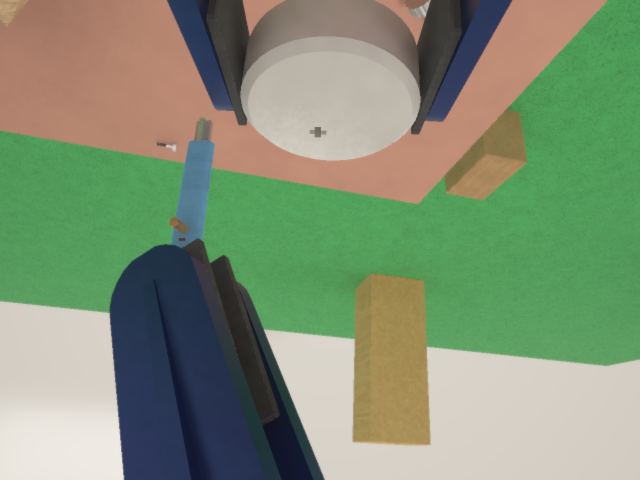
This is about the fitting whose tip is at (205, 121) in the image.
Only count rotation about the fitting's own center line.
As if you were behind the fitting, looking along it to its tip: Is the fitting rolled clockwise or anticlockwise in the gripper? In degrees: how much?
Clockwise, 13°
